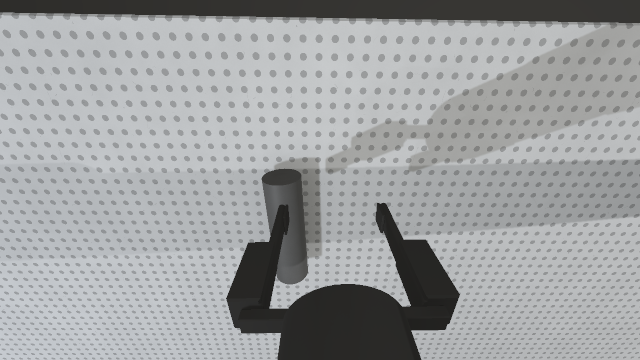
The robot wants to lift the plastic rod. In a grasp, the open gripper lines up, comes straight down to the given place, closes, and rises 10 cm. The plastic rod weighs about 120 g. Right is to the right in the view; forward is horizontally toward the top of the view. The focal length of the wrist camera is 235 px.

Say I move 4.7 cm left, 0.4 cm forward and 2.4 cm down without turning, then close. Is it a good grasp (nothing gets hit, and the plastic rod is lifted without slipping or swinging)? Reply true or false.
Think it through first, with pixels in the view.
Open fingertips: (239, 193) and (318, 192)
Their height above the table: 3.2 cm
Way in: clear.
The fingers overlap it by 0.5 cm from their tips.
They meet a corner or a slope.
That's too steep for friction to hold.
Answer: false

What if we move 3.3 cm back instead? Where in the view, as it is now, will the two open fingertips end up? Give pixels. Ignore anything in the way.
(291, 244) and (372, 243)

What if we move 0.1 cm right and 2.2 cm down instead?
(292, 199) and (371, 197)
